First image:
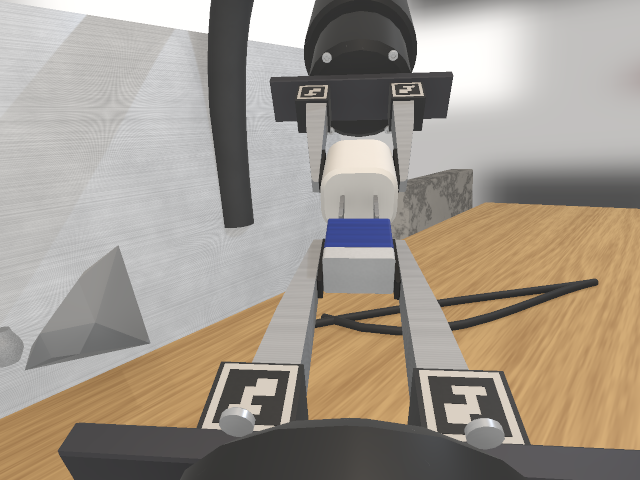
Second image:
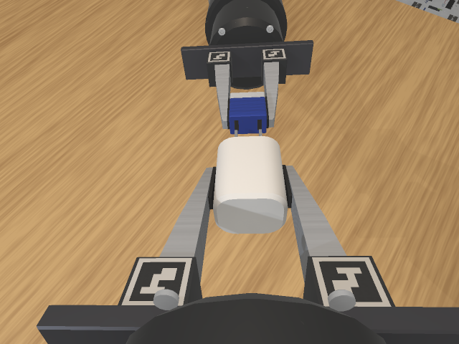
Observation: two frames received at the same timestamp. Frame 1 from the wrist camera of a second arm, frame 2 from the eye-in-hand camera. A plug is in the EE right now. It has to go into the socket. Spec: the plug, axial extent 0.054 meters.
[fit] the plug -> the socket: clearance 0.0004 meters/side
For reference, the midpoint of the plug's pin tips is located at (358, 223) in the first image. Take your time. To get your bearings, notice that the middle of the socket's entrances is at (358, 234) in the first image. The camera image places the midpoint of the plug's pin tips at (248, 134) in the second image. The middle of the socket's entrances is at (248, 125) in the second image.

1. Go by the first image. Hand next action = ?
It's lined up and straight, so slide it straight in.
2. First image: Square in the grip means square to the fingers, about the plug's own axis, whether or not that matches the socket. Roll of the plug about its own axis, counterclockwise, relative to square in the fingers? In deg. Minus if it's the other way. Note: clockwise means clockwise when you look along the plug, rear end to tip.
0
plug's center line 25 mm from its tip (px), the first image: (358, 193)
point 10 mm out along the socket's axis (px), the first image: (358, 220)
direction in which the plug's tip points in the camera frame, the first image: [-0.08, 0.51, -0.85]
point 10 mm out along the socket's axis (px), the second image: (248, 136)
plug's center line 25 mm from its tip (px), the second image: (249, 166)
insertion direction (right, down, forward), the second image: [0.03, -0.71, 0.70]
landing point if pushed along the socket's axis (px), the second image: (248, 125)
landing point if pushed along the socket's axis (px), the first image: (358, 234)
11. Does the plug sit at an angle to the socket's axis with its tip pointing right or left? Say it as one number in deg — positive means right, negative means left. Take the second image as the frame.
0
